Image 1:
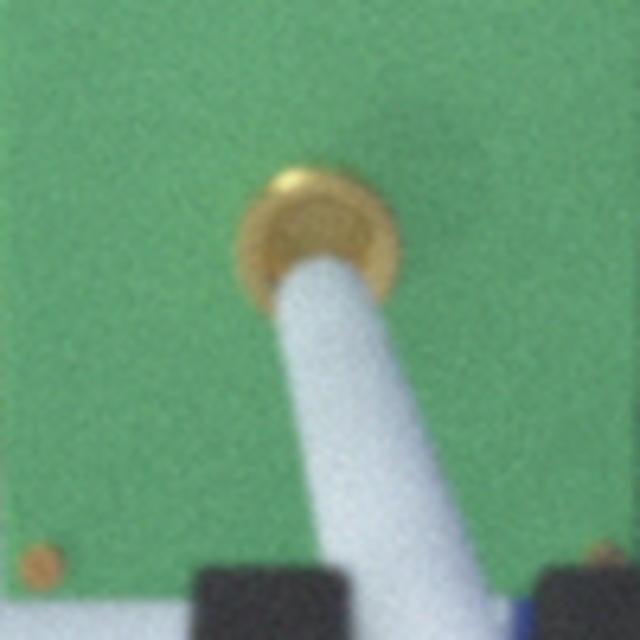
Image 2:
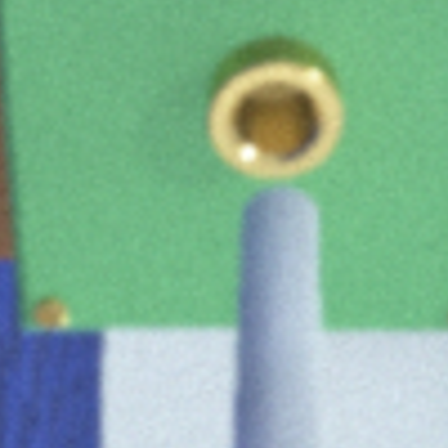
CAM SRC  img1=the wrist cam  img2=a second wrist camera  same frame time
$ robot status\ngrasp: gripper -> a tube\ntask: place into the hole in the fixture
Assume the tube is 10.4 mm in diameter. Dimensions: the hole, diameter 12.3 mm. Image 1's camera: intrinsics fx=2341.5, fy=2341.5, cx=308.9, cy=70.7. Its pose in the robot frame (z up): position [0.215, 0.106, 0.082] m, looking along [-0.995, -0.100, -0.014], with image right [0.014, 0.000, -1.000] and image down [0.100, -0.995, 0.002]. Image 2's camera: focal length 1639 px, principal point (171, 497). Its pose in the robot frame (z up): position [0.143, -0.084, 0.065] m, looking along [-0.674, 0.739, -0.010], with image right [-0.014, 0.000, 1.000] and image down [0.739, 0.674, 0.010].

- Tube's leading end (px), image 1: (324, 306)
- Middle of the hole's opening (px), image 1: (319, 253)
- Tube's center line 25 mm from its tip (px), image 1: (340, 359)
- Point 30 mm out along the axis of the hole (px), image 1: (324, 312)
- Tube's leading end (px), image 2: (279, 218)
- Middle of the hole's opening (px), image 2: (275, 123)
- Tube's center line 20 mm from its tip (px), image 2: (278, 315)
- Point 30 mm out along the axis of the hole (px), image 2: (281, 249)
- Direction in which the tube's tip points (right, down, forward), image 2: [0.05, -0.73, 0.68]
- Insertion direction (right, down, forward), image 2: [0.01, -0.72, 0.70]
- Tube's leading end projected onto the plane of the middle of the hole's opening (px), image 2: (274, 119)
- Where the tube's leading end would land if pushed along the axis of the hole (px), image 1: (320, 260)
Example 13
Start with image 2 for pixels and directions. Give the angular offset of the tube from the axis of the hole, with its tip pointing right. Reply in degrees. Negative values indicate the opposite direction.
+2
